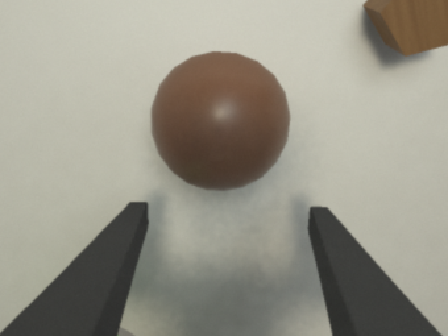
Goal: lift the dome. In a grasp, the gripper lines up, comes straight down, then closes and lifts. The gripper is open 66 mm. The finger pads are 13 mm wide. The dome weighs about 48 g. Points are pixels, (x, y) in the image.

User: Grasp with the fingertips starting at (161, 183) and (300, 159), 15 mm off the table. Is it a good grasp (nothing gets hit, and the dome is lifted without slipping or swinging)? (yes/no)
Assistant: no
